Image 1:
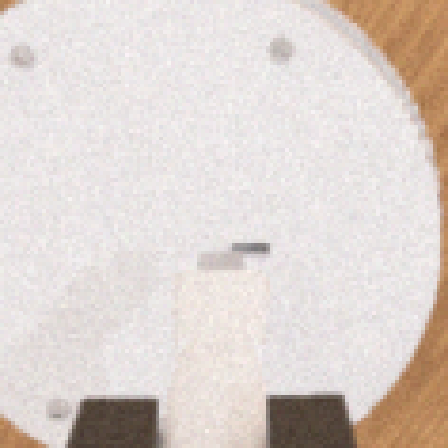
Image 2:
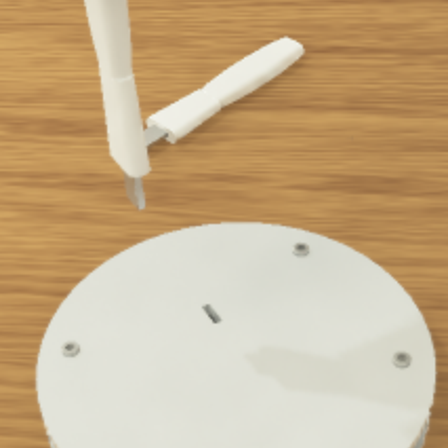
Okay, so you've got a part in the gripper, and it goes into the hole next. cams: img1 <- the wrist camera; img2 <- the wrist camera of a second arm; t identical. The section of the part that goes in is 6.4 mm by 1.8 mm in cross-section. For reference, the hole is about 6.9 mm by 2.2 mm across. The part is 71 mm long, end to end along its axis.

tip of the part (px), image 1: (221, 256)
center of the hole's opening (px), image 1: (250, 249)
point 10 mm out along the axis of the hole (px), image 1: (243, 272)
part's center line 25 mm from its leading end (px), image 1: (218, 333)
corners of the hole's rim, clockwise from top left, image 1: (229, 243), (269, 243), (270, 255), (230, 255)
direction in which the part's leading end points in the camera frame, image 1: [0.02, -0.29, 0.96]
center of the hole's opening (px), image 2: (211, 313)
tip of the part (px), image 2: (136, 202)
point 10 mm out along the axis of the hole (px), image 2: (210, 284)
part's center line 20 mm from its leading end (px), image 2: (123, 118)
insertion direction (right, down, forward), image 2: [0.08, 0.66, 0.75]
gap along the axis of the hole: 41.6 mm
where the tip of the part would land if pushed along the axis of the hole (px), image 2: (153, 333)
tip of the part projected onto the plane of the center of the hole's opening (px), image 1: (254, 163)
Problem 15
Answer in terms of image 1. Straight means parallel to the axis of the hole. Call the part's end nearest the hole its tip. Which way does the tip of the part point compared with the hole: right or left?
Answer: Left
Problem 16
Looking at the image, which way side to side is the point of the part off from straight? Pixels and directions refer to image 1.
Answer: Left
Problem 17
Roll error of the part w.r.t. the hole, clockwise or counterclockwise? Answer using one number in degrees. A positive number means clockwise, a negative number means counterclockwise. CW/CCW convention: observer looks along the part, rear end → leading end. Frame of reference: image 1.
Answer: +2
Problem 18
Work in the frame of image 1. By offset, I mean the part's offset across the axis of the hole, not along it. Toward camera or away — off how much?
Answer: 15.0 mm toward the camera.
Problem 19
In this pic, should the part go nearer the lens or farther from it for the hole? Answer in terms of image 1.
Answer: Farther
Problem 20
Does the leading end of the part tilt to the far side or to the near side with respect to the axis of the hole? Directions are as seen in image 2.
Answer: near side
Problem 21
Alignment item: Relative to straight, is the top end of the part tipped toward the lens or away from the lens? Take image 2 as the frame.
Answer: The top end is tipped 7° away from the lens.
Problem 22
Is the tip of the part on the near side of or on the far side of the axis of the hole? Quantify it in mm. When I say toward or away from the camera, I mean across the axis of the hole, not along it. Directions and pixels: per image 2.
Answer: 4.7 mm to the near side
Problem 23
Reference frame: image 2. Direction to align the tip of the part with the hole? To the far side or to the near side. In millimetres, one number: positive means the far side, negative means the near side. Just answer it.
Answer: +4.7
